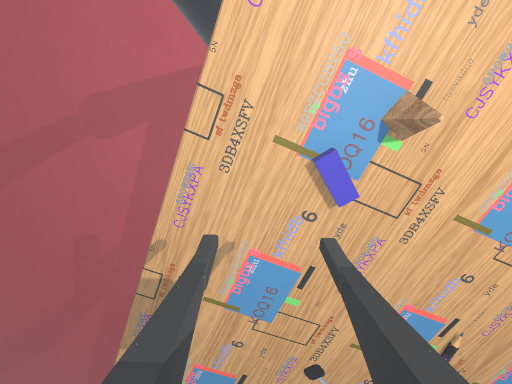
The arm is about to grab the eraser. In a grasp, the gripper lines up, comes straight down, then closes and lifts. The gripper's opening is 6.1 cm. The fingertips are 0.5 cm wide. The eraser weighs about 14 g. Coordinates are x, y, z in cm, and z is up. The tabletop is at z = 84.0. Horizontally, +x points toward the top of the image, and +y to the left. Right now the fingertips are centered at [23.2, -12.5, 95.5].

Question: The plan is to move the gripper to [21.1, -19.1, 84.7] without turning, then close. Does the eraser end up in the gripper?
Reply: No
